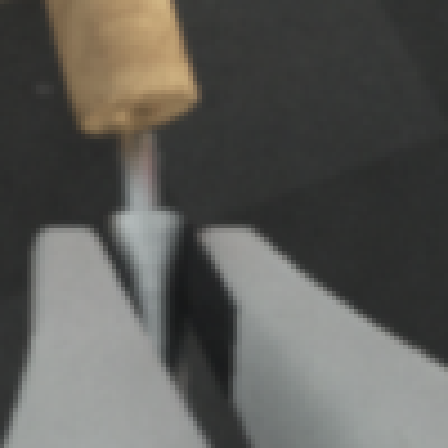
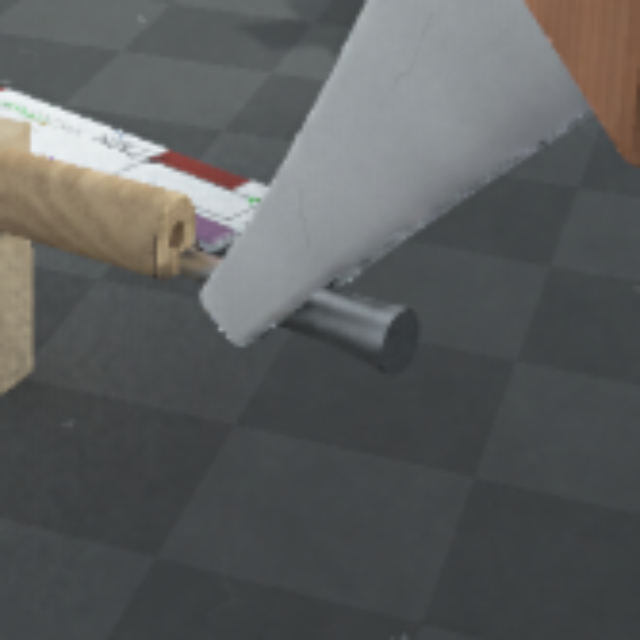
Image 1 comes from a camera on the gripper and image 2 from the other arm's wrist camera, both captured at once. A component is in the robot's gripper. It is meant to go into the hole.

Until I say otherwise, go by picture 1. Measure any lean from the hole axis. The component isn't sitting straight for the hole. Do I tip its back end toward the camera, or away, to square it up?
Away
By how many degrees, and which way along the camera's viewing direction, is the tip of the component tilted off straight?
4° away from the camera
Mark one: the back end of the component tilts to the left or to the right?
left
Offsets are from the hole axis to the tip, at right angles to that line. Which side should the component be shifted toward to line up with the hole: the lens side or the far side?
the lens side
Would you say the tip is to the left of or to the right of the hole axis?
Left
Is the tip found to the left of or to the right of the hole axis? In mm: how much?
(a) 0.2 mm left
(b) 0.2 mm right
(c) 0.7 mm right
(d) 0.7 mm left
d
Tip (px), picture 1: [136, 138]
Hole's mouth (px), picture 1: [137, 113]
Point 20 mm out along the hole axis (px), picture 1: [197, 333]
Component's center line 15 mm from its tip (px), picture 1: [148, 301]
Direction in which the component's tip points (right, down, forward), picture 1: [0.00, -0.92, 0.39]
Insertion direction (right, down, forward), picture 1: [-0.19, -0.91, 0.36]
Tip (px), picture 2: [186, 261]
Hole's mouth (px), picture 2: [176, 237]
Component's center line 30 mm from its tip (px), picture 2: [397, 340]
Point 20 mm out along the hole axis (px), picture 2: [329, 279]
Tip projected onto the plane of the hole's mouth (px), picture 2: [176, 258]
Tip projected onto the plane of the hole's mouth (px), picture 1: [132, 124]
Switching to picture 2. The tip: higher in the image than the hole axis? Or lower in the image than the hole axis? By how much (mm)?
Lower, 2.5 mm
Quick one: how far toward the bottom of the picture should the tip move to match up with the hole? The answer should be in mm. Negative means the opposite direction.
-2.5
